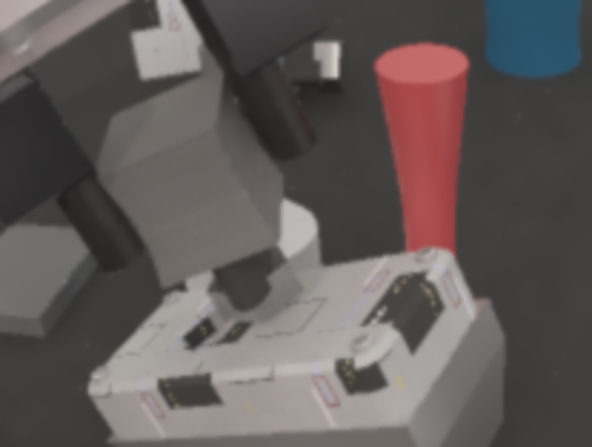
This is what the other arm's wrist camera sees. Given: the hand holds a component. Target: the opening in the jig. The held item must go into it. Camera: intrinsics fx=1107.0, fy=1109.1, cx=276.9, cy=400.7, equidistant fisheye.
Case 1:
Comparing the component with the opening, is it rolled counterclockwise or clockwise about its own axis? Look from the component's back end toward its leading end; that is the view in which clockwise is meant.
Counterclockwise
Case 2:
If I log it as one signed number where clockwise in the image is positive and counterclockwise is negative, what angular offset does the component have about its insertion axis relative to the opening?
-27°
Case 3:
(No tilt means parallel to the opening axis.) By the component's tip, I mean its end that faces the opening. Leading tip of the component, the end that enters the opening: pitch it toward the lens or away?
Toward the lens
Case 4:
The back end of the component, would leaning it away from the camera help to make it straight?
Yes
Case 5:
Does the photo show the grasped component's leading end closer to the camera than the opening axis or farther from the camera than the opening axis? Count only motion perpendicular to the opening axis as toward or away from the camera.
Closer
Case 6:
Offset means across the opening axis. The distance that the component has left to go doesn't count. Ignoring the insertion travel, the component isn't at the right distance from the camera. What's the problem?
It's too close to the camera.
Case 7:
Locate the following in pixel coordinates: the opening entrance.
(222, 319)
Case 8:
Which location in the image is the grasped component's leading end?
(264, 296)
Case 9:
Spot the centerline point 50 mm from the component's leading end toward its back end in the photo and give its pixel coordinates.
(165, 129)
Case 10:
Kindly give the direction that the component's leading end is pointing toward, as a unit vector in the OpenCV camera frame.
[0.43, 0.69, 0.59]
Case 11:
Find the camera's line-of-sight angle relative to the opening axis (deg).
69 degrees
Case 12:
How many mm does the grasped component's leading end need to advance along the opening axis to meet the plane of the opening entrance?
4.0 mm
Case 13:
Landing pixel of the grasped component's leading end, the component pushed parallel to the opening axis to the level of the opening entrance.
(271, 310)
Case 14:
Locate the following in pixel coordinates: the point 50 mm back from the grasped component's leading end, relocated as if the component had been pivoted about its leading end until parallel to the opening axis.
(164, 117)
